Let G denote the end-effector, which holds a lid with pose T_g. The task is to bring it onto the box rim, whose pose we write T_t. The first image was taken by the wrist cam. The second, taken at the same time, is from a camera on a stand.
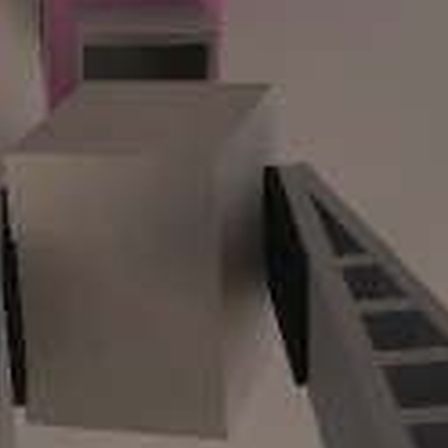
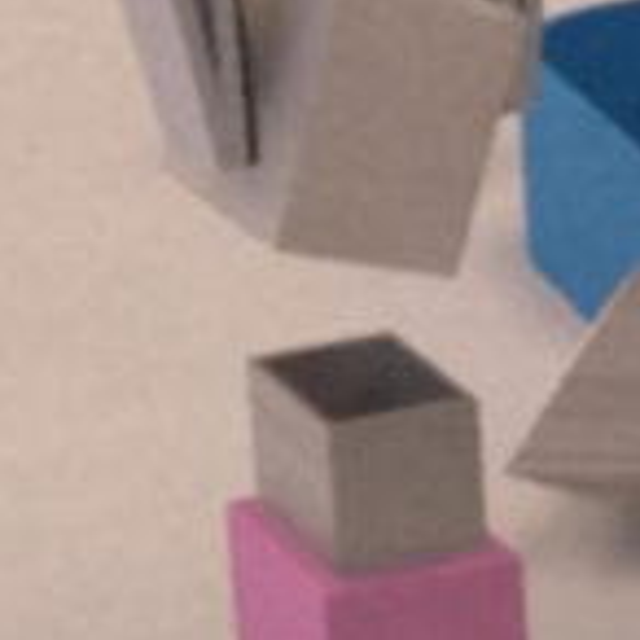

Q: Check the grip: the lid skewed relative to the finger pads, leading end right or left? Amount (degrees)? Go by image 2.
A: left, 19.2°
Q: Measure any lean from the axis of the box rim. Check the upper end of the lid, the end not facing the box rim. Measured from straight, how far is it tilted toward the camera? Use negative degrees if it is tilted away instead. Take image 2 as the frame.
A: -6.0°
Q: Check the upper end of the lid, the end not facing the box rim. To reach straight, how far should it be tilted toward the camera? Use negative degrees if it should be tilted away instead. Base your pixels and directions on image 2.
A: 6.0°
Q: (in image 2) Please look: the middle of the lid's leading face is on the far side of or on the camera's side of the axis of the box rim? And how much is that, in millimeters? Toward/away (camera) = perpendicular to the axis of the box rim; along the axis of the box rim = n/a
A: far side, 2.1 mm
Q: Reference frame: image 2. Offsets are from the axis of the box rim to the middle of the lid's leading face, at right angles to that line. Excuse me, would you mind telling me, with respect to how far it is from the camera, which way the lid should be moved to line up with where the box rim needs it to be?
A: Nearer the camera
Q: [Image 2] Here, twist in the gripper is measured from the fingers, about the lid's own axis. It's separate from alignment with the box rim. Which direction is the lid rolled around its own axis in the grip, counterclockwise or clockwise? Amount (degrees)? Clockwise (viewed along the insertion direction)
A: clockwise, 0.4°
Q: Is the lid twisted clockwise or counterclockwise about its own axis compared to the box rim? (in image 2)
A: counterclockwise
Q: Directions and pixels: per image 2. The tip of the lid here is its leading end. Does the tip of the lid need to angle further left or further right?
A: Further right
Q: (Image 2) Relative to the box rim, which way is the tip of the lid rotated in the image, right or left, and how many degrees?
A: Left, 18.5 degrees
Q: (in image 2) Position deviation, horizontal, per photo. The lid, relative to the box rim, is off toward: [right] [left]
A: Left
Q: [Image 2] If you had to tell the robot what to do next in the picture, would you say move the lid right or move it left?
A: I'd say move it right.
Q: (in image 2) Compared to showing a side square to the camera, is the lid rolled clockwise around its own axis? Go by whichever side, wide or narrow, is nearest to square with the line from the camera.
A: no
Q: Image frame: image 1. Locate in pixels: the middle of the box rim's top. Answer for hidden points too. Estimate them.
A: (144, 133)
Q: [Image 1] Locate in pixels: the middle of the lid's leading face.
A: (185, 207)
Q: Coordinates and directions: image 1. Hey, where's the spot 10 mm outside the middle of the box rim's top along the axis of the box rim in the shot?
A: (150, 161)
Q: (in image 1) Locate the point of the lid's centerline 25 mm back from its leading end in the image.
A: (118, 293)
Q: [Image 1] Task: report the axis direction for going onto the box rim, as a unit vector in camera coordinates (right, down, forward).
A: [0.01, -0.36, 0.93]
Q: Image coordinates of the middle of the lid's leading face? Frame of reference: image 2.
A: (305, 224)
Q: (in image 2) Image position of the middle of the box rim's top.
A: (360, 378)
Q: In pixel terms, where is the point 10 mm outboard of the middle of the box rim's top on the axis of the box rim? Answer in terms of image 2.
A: (353, 281)
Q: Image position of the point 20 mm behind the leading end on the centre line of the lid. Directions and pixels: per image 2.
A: (357, 26)
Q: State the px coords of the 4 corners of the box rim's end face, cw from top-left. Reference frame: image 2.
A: (245, 357), (391, 329), (479, 399), (327, 429)
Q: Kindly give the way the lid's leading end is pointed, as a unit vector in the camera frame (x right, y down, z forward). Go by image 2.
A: [-0.26, 0.94, 0.22]
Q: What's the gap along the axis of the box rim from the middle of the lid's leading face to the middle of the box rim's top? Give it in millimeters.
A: 15.4 mm
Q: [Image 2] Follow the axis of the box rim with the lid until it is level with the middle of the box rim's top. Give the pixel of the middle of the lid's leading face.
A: (316, 374)
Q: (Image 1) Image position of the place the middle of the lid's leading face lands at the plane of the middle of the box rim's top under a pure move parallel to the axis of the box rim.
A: (173, 160)
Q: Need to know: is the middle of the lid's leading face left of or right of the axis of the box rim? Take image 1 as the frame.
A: right
